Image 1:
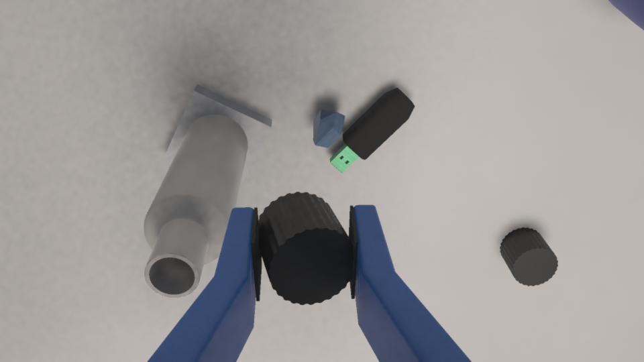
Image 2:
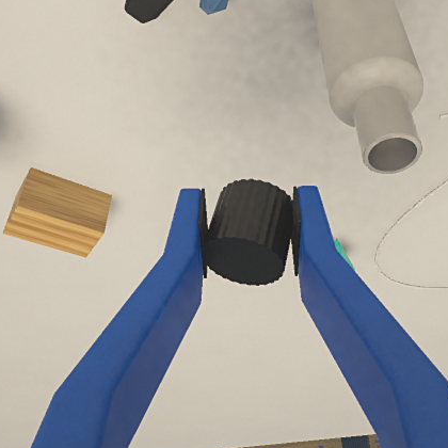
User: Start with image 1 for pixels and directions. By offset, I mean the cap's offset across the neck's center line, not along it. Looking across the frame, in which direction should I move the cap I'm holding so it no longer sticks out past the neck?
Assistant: To the left.

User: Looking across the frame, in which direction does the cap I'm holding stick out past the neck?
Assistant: To the right.

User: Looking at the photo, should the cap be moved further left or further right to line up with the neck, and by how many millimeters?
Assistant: Further left, 32 mm

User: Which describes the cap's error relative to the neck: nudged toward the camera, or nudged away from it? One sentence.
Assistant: It's nudged toward the camera.

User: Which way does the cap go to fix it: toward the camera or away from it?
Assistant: Away from the camera, 25 mm.

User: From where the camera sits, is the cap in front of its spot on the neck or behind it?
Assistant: in front

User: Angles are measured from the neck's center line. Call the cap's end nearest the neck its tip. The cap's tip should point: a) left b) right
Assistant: b

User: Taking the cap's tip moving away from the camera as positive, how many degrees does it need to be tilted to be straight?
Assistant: -3°
